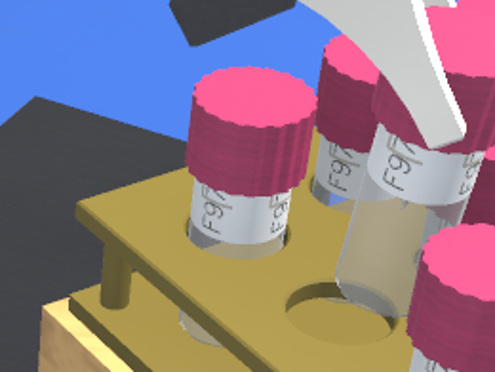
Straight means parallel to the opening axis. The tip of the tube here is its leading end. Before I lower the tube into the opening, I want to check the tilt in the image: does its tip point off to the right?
No
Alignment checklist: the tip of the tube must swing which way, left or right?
right
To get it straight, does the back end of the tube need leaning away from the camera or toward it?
Away from the camera
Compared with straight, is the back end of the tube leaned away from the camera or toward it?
Toward the camera
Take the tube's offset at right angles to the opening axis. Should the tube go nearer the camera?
Yes
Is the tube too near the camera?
No
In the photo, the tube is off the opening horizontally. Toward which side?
The right side
